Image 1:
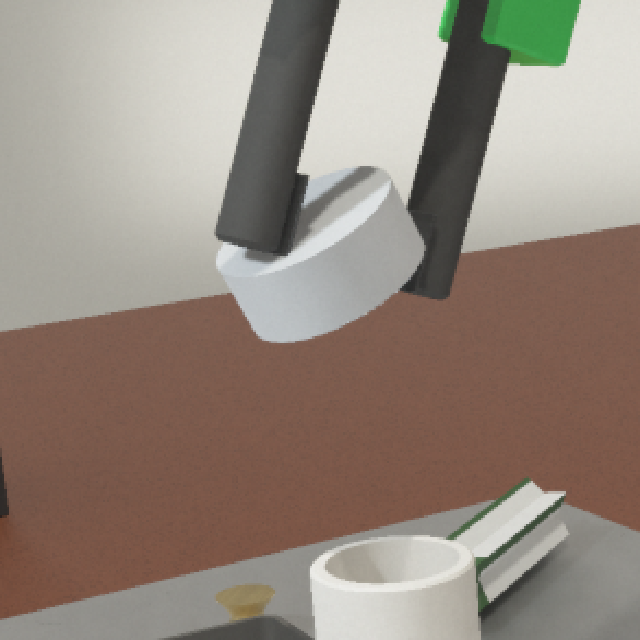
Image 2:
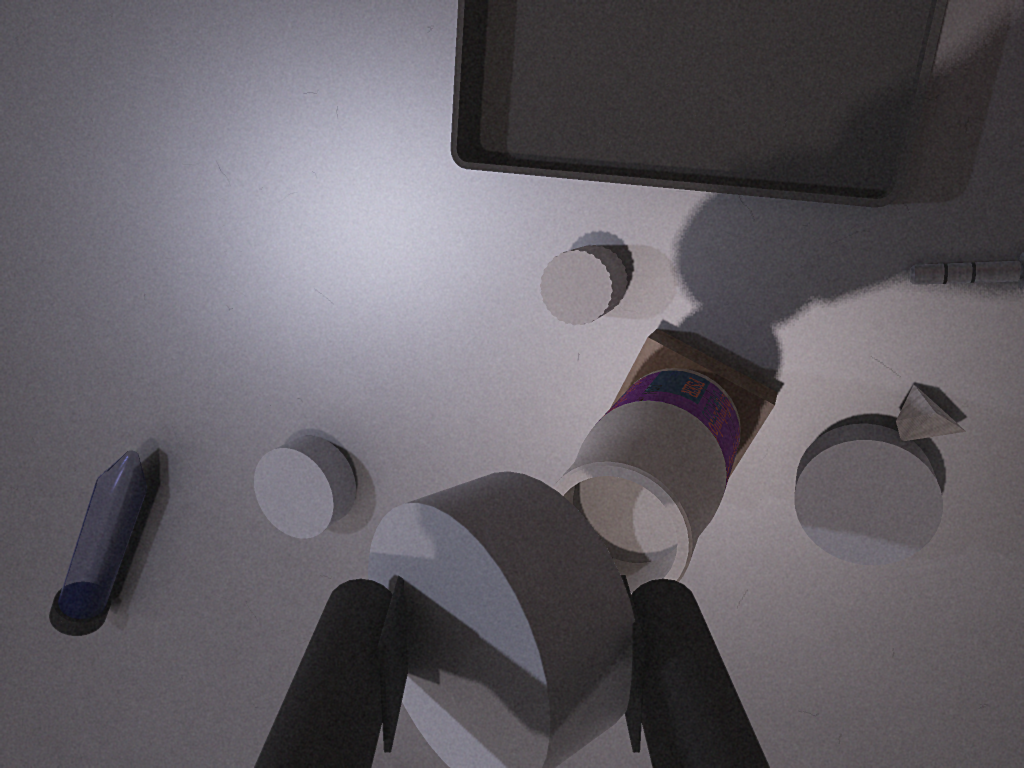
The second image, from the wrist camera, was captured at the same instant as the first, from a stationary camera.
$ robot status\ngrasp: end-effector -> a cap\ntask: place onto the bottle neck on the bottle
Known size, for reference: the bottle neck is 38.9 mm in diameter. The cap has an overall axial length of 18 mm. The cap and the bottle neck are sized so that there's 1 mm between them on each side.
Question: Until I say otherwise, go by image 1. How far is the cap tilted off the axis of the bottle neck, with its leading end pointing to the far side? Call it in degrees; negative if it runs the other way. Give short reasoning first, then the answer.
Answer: If it were straight, the cap would be seen about 80° from end-on
It's seen about 67° from end-on
Its back end leans 80 - 67 = 13° to the near side, so its leading end points to the far side
Answer: 13
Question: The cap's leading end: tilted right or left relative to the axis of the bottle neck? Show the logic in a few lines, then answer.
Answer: Leading end at (338,285)
10 mm back along its center line: (319,250)
If it were straight, that would be at (335,243)
The difference has a component of 16.2 px left
At about 4.31 px/mm, that's 16.2 / 4.31 = 3.8 mm
Its back end leans asin(3.8 / 10) = 22° that way, so its leading end points right
Answer: right
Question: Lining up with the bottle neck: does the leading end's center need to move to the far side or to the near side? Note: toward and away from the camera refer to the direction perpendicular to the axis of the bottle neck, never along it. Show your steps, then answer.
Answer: Image 1: leading end at (338,285), bottle neck at (392,560)
Image 2: leading end at (534,601), bottle neck at (613,535)
Let g be the gap along the axis, d the offset away from image 1's camera, and s the offset to the right in image 1
s ≈ -7.4 mm
In image 1 it looks 65.1 mm out along the axis: 0.95 g + 0.32 d = 65.1
In image 2 it looks 16.2 mm out along the axis: 0.5 g - 0.86 d + 0.08 s = 16.2
Solving: g = 62.8 mm, d = 17.0 mm
Answer: near side
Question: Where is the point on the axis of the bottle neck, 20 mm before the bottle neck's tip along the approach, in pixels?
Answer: (385,479)
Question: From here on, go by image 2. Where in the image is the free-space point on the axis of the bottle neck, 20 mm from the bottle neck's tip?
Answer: (591,573)
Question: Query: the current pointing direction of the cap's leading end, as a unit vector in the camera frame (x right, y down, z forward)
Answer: [0.74, -0.18, 0.64]
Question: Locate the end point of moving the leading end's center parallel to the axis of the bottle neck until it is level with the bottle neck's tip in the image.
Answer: (624,469)
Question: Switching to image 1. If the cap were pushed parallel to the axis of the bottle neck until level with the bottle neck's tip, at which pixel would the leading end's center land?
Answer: (359,541)
